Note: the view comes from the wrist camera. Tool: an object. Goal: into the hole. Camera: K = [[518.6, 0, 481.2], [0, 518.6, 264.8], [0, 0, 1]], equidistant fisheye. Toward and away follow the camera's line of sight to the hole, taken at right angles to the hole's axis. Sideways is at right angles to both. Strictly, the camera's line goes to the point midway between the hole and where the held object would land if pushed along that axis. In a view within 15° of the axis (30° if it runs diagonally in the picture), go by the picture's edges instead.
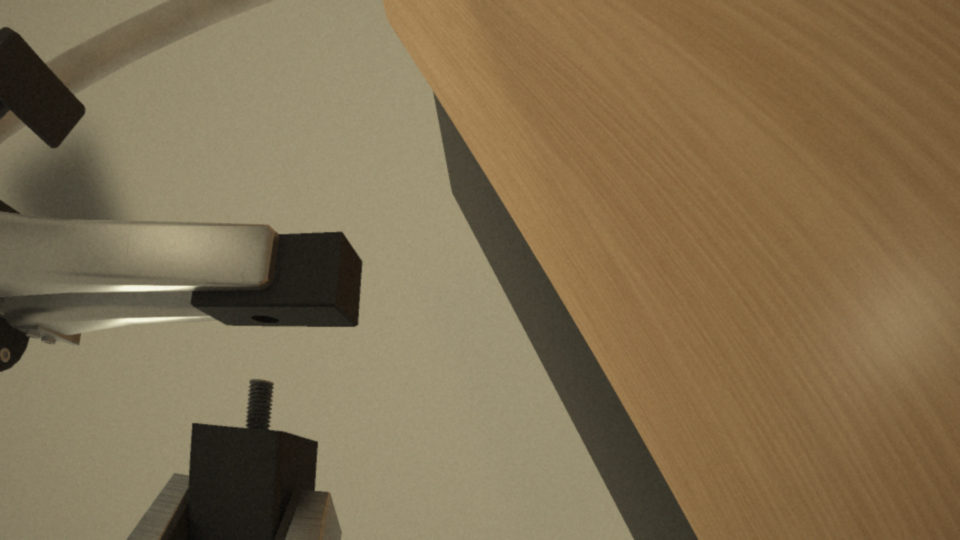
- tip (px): (261, 381)
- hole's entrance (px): (265, 319)
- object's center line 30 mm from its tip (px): (252, 515)
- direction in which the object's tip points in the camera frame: [-0.01, -0.91, 0.41]
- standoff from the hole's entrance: 14 mm
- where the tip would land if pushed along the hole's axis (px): (267, 323)

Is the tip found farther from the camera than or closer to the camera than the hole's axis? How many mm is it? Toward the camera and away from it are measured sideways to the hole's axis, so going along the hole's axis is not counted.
farther, 4 mm

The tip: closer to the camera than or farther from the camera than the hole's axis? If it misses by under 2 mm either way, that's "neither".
farther

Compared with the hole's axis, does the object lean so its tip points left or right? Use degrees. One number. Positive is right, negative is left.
1
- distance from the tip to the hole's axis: 4 mm
